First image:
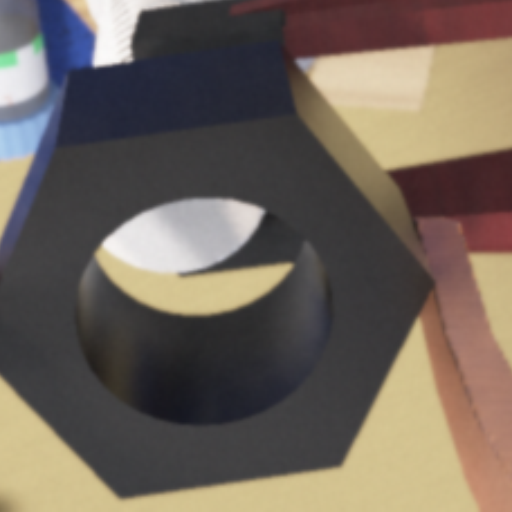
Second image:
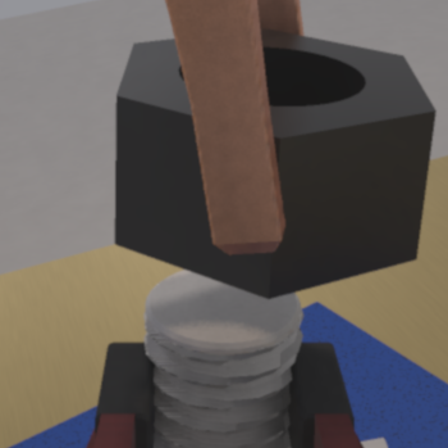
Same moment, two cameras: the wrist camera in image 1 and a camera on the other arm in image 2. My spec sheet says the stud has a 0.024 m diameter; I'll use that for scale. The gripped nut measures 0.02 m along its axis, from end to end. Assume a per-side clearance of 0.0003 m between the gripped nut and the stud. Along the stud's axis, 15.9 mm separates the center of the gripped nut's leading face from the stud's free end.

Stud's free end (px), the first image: (173, 193)
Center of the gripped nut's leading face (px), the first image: (198, 216)
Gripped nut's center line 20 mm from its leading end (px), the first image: (204, 313)
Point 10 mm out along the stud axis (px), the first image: (173, 234)
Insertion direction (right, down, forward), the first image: [-0.05, -0.33, 0.94]
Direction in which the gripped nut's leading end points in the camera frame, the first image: [-0.06, -0.29, 0.96]
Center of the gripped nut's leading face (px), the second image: (262, 214)
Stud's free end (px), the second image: (223, 300)
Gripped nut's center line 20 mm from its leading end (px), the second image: (271, 76)
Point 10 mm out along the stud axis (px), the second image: (223, 239)
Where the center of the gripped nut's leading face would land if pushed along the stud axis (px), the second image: (259, 314)
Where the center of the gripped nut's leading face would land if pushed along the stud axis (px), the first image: (196, 150)

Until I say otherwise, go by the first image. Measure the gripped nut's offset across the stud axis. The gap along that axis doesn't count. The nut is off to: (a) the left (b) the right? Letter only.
b

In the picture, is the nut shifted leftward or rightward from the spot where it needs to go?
It's shifted rightward.

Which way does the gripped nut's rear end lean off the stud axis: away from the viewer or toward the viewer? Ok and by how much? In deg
Toward, 2 degrees

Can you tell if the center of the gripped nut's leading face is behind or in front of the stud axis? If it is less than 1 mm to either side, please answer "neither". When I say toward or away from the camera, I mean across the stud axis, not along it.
In front

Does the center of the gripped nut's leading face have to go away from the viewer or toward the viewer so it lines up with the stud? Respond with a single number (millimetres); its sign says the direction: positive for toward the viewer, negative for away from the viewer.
-5.7

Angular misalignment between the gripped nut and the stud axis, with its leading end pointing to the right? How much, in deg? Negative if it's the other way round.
-1

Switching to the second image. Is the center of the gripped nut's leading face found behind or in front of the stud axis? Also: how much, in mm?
In front, 3.4 mm
